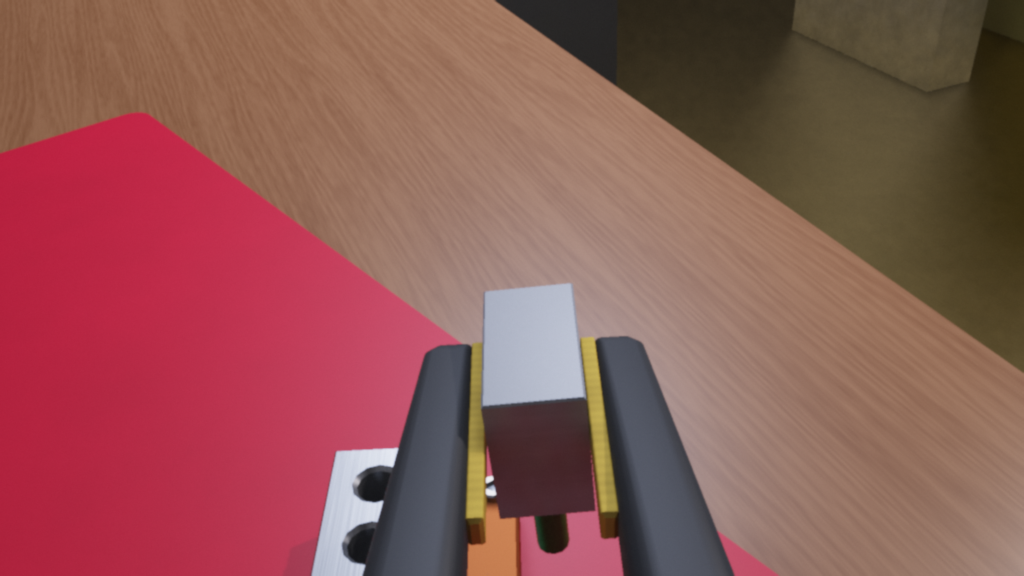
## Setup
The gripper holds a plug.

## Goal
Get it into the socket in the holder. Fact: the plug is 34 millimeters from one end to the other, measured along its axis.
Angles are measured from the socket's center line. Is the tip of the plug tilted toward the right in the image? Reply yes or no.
yes

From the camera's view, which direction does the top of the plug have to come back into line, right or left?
Right

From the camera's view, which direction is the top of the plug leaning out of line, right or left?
Left

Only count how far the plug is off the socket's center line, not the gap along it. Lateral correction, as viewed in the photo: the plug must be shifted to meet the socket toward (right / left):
Left

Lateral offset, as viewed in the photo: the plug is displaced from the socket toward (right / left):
Right

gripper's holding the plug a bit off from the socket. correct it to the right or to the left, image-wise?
to the left

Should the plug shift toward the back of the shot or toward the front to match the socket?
Toward the back

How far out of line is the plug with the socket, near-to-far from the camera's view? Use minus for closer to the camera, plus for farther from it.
-5.0 mm
